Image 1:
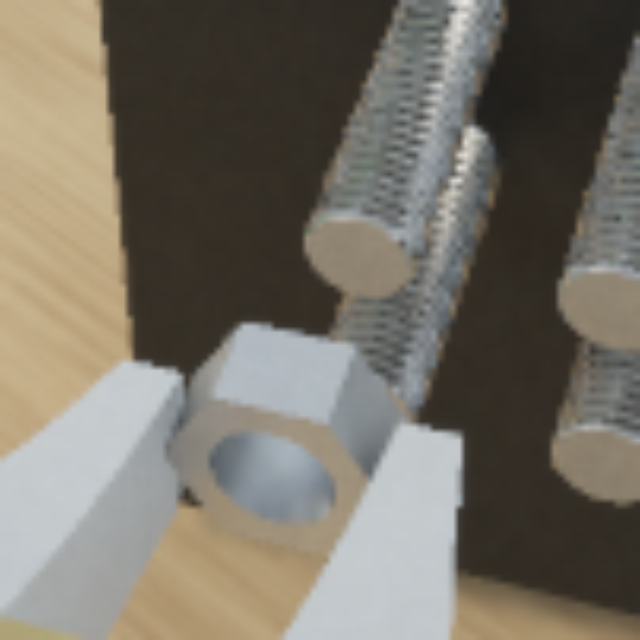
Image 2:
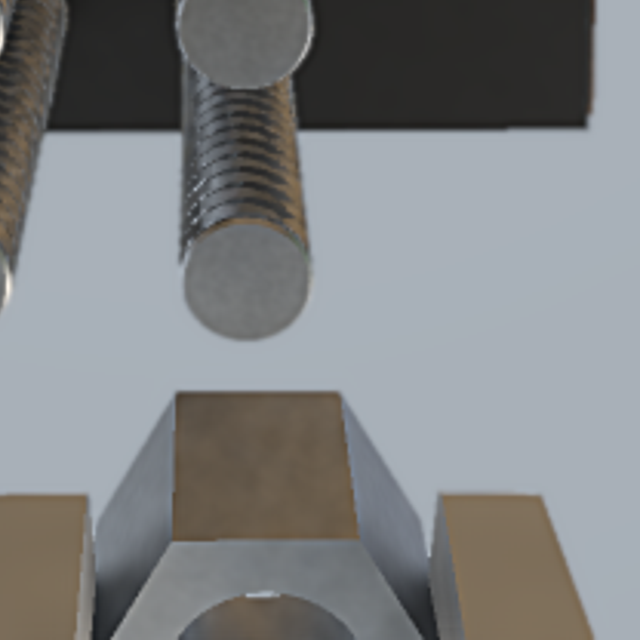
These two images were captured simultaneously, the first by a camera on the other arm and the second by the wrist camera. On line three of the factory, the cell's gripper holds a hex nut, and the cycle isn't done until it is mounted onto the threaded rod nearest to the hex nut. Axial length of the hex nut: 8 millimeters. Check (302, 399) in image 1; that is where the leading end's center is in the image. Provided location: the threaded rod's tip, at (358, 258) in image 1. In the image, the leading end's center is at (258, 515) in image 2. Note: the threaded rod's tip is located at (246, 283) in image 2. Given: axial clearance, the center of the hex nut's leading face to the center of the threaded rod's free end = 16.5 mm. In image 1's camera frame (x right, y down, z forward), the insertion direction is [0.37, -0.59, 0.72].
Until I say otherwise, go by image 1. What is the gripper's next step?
It's lined up and straight, so push it straight on.
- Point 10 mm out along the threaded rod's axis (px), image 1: (325, 342)
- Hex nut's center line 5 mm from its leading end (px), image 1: (285, 445)
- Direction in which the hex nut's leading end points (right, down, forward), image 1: [0.38, -0.59, 0.72]
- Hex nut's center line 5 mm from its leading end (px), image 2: (263, 610)
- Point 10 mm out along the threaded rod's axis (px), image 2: (252, 411)
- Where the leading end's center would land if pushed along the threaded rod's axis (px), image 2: (247, 283)
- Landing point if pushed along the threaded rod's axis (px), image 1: (357, 258)
